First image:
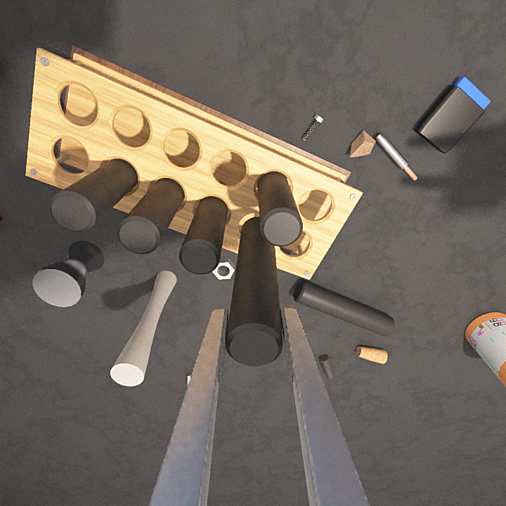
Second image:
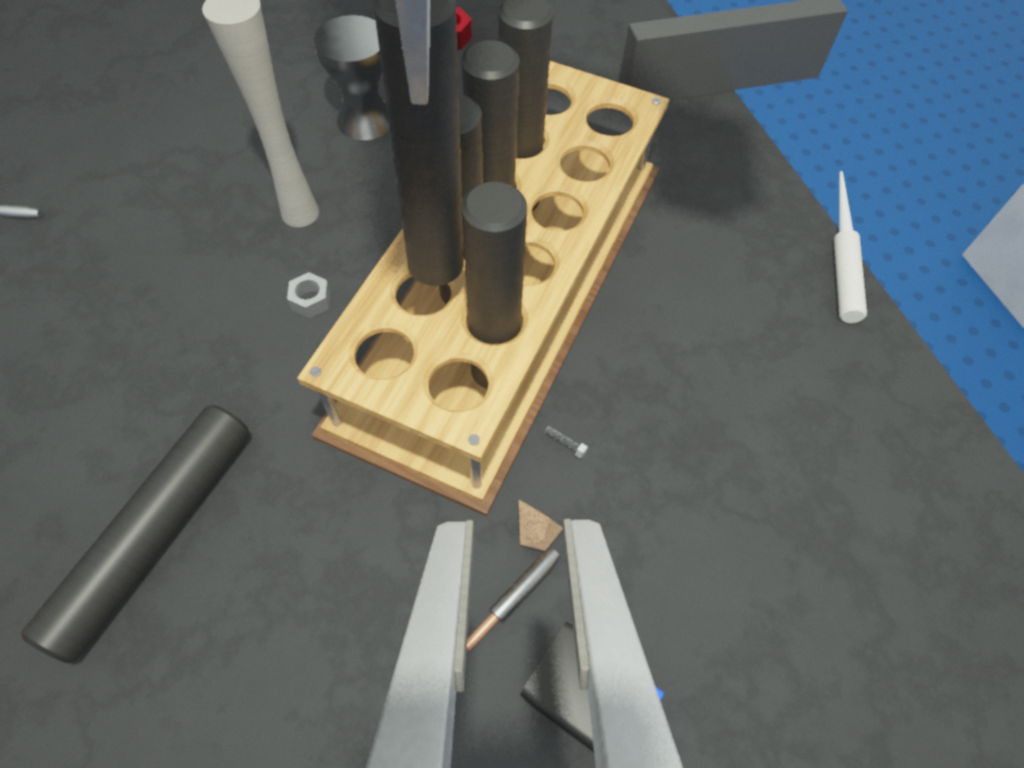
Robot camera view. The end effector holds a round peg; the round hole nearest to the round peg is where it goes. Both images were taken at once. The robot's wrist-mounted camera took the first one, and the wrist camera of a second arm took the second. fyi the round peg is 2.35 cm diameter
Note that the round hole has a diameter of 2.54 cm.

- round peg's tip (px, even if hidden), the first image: [257, 230]
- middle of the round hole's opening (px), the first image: [254, 229]
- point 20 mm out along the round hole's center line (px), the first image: [254, 240]
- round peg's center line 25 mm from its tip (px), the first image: [257, 246]
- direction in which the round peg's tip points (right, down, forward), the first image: [0.02, -0.47, 0.88]
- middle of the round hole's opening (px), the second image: [422, 289]
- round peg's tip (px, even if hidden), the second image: [436, 267]
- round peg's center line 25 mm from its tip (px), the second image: [432, 225]
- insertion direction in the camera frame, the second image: [-0.02, 0.48, 0.88]
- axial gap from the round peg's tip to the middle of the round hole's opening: 18.5 mm
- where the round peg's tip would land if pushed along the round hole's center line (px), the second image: [438, 293]
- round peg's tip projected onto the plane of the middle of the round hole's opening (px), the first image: [256, 220]

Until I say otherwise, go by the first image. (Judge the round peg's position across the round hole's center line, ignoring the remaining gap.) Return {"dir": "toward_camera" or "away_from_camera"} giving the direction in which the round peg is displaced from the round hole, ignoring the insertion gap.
{"dir": "toward_camera"}

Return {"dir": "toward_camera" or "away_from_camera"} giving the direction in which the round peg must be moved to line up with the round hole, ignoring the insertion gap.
{"dir": "away_from_camera"}

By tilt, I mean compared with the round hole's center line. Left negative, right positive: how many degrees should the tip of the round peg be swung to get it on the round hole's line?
-1.8°

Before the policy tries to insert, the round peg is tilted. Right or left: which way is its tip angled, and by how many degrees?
Right, 1.8 degrees

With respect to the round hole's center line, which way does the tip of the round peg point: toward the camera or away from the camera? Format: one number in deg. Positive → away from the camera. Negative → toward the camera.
0.9

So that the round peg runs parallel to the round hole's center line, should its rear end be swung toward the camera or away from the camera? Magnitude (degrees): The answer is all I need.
0.9° away

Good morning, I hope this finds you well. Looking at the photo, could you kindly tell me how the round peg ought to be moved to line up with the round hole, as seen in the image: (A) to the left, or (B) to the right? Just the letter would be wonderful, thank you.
A

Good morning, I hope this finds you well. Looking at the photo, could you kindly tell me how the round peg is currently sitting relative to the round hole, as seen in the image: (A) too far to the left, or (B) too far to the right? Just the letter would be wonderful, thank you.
B
